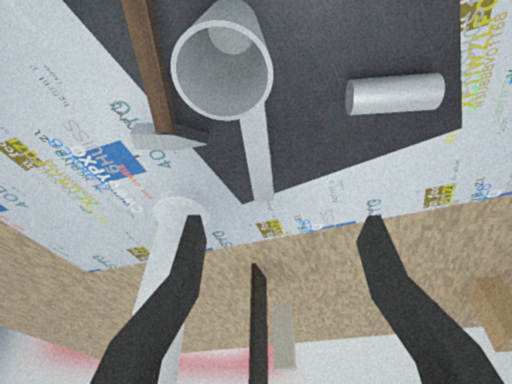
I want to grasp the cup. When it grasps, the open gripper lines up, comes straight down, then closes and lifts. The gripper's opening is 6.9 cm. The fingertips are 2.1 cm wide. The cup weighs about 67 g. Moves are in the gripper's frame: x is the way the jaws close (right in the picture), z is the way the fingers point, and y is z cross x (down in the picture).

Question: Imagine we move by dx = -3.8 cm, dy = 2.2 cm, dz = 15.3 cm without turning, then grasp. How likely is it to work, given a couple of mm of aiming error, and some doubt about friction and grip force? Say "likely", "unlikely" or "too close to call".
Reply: too close to call
